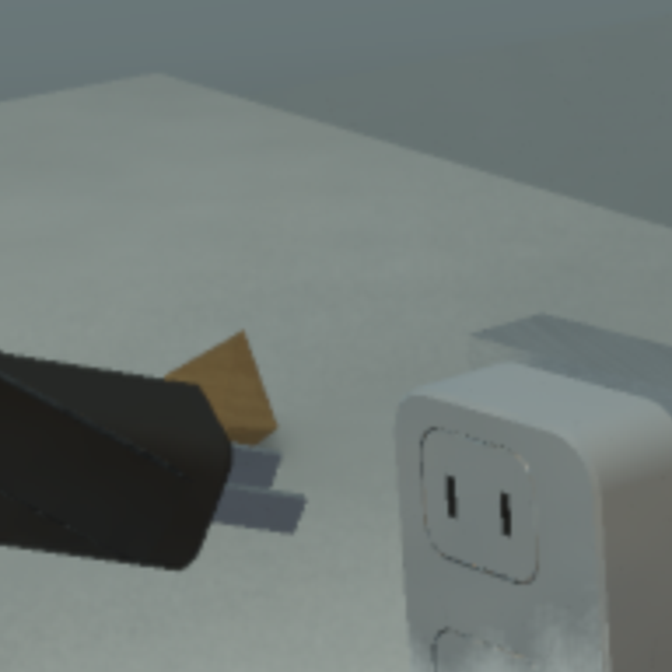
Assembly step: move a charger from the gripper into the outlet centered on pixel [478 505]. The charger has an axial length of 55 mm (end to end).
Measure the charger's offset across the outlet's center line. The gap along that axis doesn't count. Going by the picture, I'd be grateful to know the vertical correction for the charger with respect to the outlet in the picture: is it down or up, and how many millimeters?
Down, 10.6 mm
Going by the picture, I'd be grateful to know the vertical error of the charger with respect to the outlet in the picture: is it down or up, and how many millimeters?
Up, 10.6 mm
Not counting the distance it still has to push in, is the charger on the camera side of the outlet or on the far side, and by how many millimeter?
On the far side, 5.8 mm.
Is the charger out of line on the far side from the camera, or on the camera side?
On the far side from the camera, 5.8 mm.
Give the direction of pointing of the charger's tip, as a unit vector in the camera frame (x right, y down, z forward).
[0.93, 0.17, 0.33]
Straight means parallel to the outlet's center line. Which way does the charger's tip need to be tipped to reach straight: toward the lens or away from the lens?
Away from the lens, by 8°.
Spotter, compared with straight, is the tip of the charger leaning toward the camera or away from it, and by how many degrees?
Toward the camera, 8°
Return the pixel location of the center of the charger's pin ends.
(288, 492)
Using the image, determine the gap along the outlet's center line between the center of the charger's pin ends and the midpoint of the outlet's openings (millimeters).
29.2 mm
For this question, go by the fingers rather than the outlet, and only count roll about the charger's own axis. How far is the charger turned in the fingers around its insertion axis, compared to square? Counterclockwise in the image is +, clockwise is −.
-16°
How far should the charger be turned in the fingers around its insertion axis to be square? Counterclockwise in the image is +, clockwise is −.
16°
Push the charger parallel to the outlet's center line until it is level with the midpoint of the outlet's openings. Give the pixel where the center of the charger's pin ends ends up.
(435, 447)
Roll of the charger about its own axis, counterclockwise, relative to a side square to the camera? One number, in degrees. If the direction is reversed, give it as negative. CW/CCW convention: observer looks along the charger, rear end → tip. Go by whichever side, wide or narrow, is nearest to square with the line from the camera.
-29
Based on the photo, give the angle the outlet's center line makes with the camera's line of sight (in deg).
53°
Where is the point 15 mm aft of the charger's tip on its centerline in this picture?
(198, 478)
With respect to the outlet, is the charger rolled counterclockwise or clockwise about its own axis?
Clockwise
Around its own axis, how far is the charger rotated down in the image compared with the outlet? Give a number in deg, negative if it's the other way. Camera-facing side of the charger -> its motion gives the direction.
+19
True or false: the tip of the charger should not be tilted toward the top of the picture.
False
